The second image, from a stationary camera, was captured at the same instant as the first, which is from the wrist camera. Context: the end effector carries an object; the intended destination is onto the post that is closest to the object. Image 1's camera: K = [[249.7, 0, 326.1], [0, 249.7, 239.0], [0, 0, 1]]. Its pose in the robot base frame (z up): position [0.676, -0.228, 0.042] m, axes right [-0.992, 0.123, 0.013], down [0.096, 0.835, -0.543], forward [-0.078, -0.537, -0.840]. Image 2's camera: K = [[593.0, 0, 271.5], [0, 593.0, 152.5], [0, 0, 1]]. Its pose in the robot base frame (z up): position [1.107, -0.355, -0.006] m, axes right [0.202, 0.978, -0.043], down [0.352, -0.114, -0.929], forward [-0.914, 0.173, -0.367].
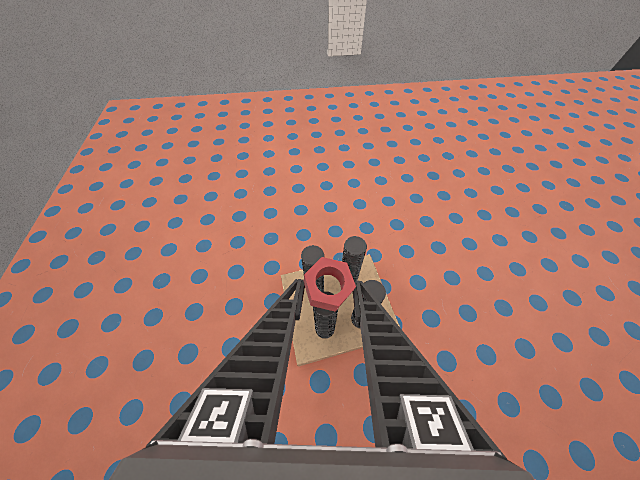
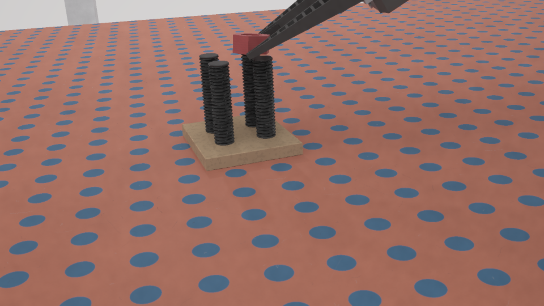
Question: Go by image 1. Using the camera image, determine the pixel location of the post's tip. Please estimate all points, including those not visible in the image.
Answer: (325, 303)
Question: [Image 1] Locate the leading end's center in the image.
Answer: (327, 287)
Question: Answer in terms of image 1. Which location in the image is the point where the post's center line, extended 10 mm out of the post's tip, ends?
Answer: (325, 297)
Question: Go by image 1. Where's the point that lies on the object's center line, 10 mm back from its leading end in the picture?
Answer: (329, 282)
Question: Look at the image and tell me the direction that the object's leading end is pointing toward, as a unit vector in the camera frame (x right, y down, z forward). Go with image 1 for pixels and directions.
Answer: [-0.11, 0.47, 0.88]
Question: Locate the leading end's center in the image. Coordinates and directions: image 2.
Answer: (251, 52)
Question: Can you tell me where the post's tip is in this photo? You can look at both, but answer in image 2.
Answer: (262, 57)
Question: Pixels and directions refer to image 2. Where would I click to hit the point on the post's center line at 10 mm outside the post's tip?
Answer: (261, 44)
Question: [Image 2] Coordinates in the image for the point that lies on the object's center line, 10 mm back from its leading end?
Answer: (251, 39)
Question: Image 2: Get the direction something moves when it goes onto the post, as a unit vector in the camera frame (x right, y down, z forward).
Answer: [0.04, 0.93, 0.37]
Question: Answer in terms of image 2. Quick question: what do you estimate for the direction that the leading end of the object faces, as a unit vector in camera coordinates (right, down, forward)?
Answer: [-0.03, 0.96, 0.27]
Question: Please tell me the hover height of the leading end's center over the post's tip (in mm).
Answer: 3.8 mm
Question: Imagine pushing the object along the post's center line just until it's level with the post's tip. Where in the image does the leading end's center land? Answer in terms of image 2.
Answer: (251, 57)
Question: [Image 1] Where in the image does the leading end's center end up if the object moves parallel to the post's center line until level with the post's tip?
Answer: (327, 290)
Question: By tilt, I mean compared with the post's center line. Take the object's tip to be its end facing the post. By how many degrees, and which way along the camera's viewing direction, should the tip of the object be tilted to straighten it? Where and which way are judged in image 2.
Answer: 6° away from the camera
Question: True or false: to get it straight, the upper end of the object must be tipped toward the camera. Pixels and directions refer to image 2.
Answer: True
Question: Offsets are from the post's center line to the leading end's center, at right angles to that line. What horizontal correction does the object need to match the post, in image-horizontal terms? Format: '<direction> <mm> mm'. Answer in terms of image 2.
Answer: right 8.3 mm
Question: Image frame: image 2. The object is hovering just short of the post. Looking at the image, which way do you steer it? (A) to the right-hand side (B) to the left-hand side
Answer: A
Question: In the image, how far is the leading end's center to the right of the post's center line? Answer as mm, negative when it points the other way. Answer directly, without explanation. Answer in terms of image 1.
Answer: 0.7
